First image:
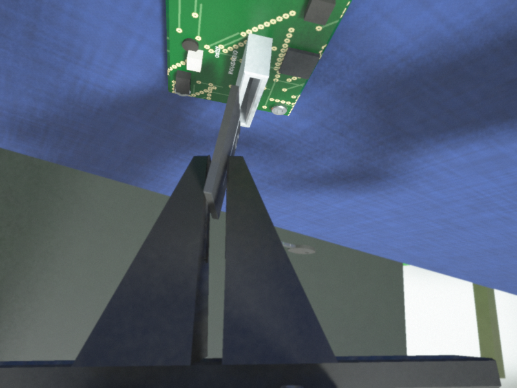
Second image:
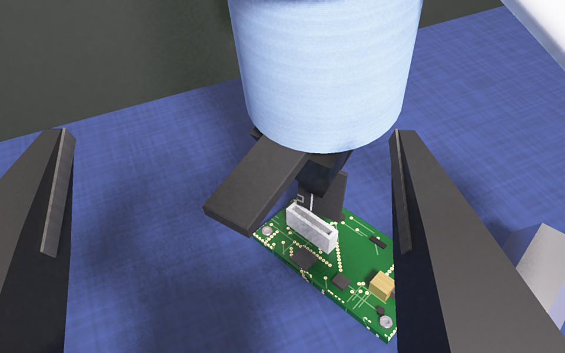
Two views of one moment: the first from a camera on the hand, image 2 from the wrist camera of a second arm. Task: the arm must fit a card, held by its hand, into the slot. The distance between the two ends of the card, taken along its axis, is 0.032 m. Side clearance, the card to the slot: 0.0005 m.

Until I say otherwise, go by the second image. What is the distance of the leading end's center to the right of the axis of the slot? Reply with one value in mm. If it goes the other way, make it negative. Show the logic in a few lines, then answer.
Leading end at (318, 212), slot at (311, 219)
Gap along the axis ≈ 3.7 mm
Pushed straight in, it lands at (318, 217)
Its miss has a component of 6.3 px to the right
Scale that way ≈ 1.96 px/mm
Offset = 6.3 / 1.96 = 3.2 mm
=> 3.2

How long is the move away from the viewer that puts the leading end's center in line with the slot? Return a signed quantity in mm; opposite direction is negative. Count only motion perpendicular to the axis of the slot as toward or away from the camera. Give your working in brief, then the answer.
The second image: leading end at (318, 212), slot at (311, 219)
The first image: leading end at (236, 109), slot at (247, 103)
Let g be the gap along the axis, d the offset away from the second image's camera, and s the offset to the right in the second image
s ≈ 3.2 mm
In the second image it looks 3.4 mm out along the axis: 0.6 g + 0.8 d - 0.01 s = 3.4
In the first image it looks -3.0 mm across the axis (right is positive): -0.86 d - 0.52 s = -3.0
Solving: g = 3.6 mm, d = 1.6 mm
=> -1.6

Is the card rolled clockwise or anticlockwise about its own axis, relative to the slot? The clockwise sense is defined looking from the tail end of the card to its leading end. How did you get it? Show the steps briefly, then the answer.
Across its leading end, its midline runs from (297, 203) to (339, 222)
Matched to the slot, that would run from (300, 201) to (337, 225)
So it's rolled about 10° anticlockwise
=> Anticlockwise

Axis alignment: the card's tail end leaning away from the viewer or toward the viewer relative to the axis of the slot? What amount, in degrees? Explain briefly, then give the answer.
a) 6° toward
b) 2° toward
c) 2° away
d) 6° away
Leading end at (318, 212)
10 mm back along its center line: (319, 198)
If it were straight, that would be at (319, 200)
The difference has a component of 1.6 px away from the viewer
At about 1.57 px/mm, that's 1.6 / 1.57 = 1.0 mm
Its tail end leans asin(1.0 / 10) = 6° that way, so its leading end points toward the viewer
=> d
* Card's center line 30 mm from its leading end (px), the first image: (213, 200)
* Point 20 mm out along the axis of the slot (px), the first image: (240, 161)
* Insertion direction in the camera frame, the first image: [0.09, -0.93, 0.35]
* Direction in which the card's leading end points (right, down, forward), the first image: [0.19, -0.92, 0.33]
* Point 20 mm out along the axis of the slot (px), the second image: (312, 193)
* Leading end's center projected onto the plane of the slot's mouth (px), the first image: (237, 98)
